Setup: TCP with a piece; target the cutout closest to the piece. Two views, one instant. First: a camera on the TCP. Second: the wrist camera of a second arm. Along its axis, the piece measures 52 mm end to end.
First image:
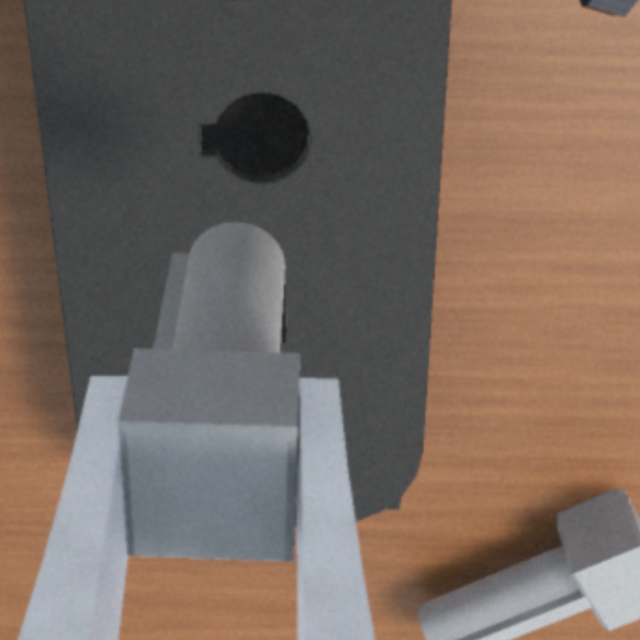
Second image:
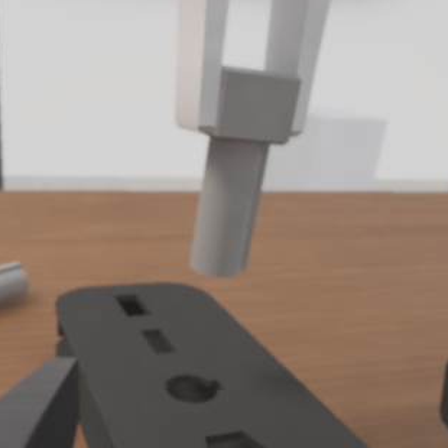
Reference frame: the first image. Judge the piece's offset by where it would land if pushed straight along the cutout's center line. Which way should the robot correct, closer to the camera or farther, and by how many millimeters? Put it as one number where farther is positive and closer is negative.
-2.1 mm
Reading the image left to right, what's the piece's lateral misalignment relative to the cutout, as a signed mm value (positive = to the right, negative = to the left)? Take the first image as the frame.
-3.6 mm
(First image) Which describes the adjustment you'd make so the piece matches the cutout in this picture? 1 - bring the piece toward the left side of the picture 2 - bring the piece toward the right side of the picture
2
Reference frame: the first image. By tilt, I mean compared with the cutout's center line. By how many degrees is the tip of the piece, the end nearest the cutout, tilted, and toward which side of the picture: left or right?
3° to the right
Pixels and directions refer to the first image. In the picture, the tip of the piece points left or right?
right
